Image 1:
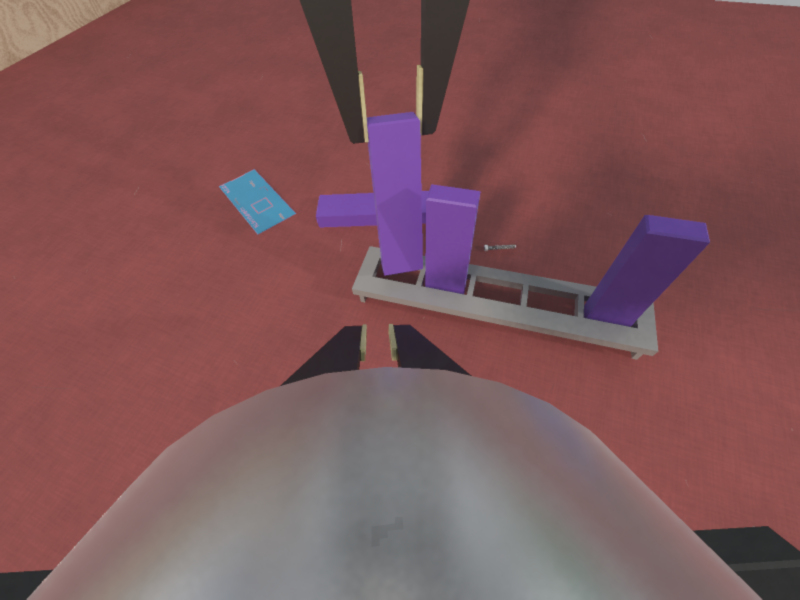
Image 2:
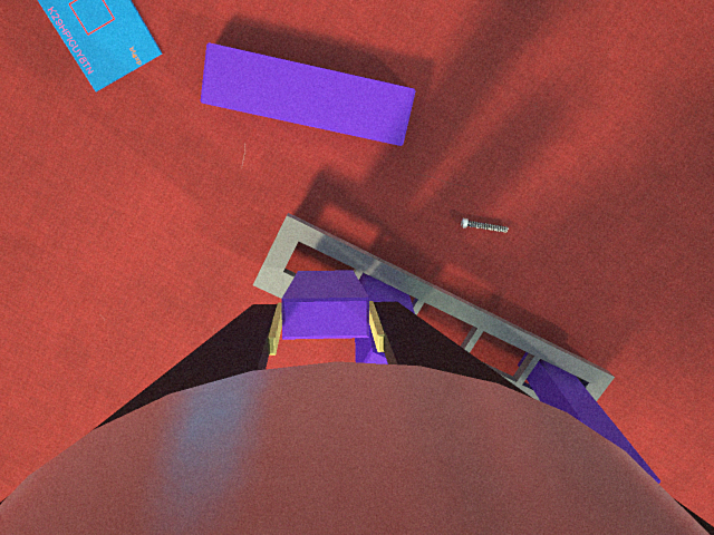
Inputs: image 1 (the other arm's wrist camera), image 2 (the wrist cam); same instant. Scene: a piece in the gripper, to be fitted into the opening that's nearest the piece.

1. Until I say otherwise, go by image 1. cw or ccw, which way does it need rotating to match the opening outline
cw
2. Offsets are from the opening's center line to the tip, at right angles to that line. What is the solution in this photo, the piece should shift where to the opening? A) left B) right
A
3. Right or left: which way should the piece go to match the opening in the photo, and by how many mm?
Left, 3 mm
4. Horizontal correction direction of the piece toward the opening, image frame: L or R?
L
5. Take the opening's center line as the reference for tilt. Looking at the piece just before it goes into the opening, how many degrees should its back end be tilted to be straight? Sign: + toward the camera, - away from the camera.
+13.8°
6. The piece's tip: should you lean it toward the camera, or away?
away
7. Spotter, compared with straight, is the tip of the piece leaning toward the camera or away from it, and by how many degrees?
Toward the camera, 13.8°
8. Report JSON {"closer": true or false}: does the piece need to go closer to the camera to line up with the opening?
{"closer": false}
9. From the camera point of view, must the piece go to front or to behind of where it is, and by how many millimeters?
To behind, 3 mm
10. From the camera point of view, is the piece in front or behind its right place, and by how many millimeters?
In front, 3 mm
